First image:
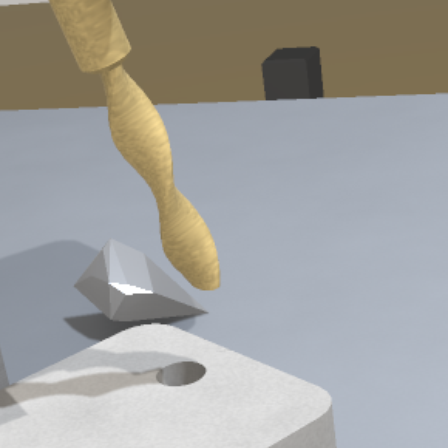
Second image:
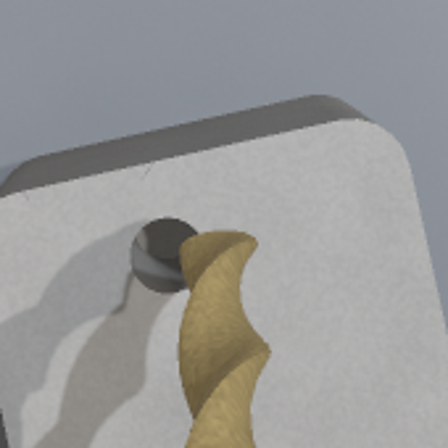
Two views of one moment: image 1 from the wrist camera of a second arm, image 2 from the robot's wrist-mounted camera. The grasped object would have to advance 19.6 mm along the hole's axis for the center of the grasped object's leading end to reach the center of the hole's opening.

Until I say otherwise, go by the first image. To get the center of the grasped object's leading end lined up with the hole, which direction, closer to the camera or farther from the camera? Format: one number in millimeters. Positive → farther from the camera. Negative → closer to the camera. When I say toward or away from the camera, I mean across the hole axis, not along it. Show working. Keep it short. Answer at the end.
The first image: leading end at (204, 282), hole at (180, 373)
The second image: leading end at (218, 246), hole at (167, 255)
Let g be the gap along the axis, d the offset away from the first image's camera, and s the offset to the right in the first image
s ≈ 7.2 mm
In the first image it looks 15.9 mm out along the axis: 0.88 g + 0.47 d - 0.01 s = 15.9
In the second image it looks 5.9 mm across the axis (right is positive): -0.9 d + 0.43 s = 5.9
Solving: g = 19.8 mm, d = -3.1 mm
Answer: 3.1

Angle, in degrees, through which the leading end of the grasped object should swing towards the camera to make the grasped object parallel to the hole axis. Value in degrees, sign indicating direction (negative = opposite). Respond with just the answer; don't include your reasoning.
4

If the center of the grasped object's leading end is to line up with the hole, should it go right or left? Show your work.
Leading end at (204, 282), hole at (180, 373)
Gap along the axis ≈ 19.6 mm
Pushed straight in, it lands at (219, 375)
Its miss has a component of 37.4 px right
Scale that way ≈ 5.17 px/mm
Offset = 37.4 / 5.17 = 7.2 mm
Answer: left

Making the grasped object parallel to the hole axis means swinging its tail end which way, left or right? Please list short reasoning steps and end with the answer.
Leading end at (204, 282)
50 mm back along its center line: (93, 32)
If it were straight, that would be at (162, 6)
The difference has a component of 71.7 px left
At about 6.11 px/mm, that's 71.7 / 6.11 = 11.7 mm
Its tail end leans asin(11.7 / 50) = 14° that way, so its leading end points right
Answer: right
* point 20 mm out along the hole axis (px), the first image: (165, 280)
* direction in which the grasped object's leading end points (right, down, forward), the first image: [0.36, 0.77, 0.52]
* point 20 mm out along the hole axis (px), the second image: (169, 295)
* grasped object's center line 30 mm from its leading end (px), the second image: (227, 396)
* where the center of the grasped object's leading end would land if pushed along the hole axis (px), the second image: (211, 213)
